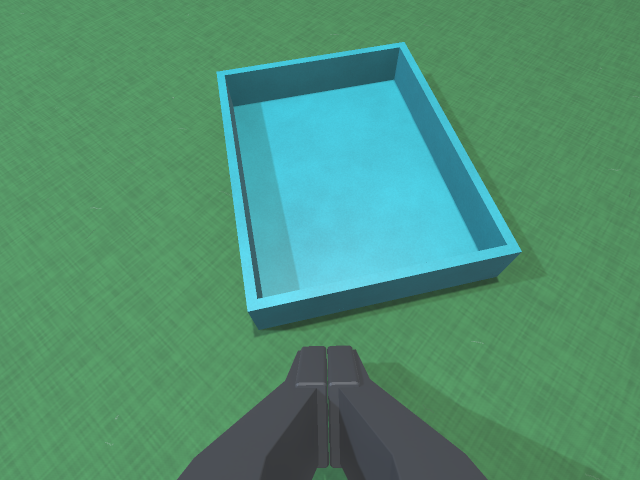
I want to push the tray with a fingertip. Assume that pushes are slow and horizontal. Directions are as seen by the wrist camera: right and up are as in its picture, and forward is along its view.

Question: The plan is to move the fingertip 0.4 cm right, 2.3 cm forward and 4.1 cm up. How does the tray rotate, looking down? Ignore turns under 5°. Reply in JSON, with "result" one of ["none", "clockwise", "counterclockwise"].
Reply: {"result": "none"}

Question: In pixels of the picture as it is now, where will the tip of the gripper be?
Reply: [335, 256]

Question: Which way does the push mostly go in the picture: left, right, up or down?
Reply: up

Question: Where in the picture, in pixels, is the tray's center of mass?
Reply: [342, 170]

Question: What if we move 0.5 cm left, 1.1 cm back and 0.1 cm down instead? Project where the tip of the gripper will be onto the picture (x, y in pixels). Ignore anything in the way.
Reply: [312, 396]
